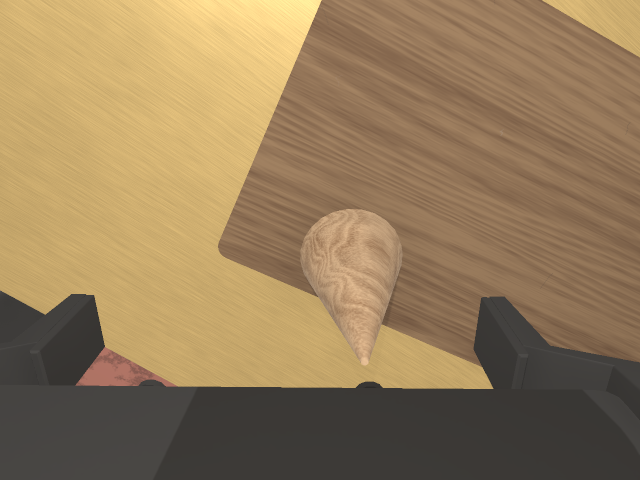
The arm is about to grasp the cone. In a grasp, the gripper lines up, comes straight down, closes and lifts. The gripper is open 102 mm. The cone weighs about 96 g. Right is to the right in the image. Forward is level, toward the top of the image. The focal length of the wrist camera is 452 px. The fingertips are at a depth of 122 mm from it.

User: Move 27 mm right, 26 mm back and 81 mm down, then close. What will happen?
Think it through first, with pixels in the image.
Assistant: Open fingertips: [250, 274] and [473, 276]
Their height above the table: 100 mm
Way in: clear.
Between the pads: nothing. They close 21 mm to the side of it.
Answer: The fingers miss it, and close on air.

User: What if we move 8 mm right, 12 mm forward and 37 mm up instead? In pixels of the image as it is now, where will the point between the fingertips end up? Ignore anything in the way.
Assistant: [311, 376]

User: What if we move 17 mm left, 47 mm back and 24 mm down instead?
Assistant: [249, 397]

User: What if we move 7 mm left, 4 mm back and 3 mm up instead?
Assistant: [262, 341]

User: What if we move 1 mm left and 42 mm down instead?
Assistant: [293, 258]

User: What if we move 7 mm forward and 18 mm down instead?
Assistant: [291, 270]

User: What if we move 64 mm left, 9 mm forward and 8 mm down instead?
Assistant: [61, 276]

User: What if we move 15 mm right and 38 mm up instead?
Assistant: [350, 430]

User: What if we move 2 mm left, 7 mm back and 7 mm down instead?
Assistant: [283, 328]
